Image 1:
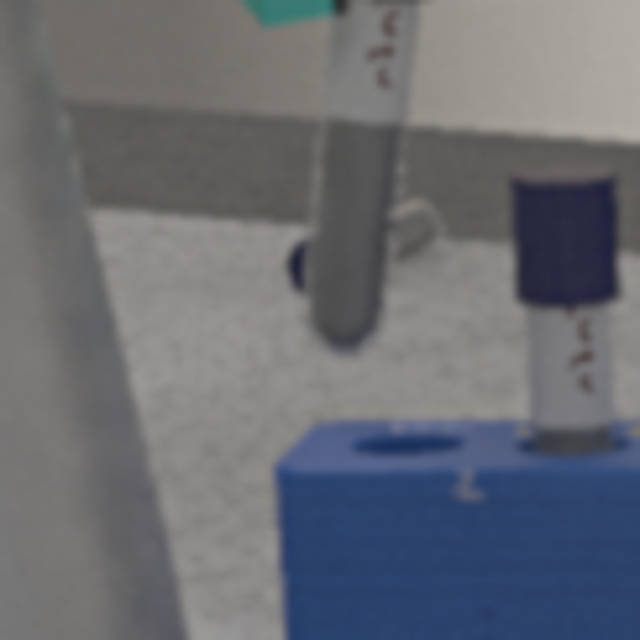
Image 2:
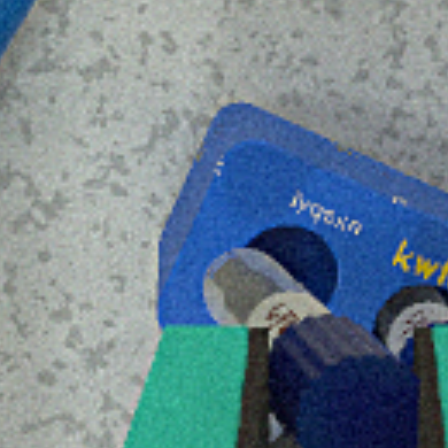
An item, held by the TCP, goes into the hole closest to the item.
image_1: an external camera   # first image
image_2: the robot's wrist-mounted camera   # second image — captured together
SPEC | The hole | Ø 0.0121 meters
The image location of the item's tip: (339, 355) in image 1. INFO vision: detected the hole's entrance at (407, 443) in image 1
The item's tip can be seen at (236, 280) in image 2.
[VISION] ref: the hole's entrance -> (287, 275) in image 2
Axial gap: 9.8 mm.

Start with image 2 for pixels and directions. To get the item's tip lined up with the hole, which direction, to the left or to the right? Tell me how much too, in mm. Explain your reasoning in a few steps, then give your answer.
Leading end at (236, 280), hole at (287, 275)
Gap along the axis ≈ 9.8 mm
Pushed straight in, it lands at (233, 262)
Its miss has a component of 54.1 px to the left
Scale that way ≈ 8.45 px/mm
Offset = 54.1 / 8.45 = 6.4 mm
So: right, 6.4 mm

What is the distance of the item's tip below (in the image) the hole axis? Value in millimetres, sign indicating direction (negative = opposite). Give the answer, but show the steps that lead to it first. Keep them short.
Leading end at (236, 280), hole at (287, 275)
Gap along the axis ≈ 9.8 mm
Pushed straight in, it lands at (233, 262)
Its miss has a component of 14.7 px toward the top of the picture
Scale that way ≈ 8.25 px/mm
Offset = 14.7 / 8.25 = 1.8 mm
So: -1.8

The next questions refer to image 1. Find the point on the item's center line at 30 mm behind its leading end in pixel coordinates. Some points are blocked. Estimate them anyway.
(369, 74)

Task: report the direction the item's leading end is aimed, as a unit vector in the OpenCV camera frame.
[-0.14, 0.96, 0.24]

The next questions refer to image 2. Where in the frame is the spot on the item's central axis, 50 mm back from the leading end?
(357, 413)

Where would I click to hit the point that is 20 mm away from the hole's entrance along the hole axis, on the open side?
(301, 316)

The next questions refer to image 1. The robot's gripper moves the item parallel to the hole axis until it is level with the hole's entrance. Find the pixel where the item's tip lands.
(344, 445)
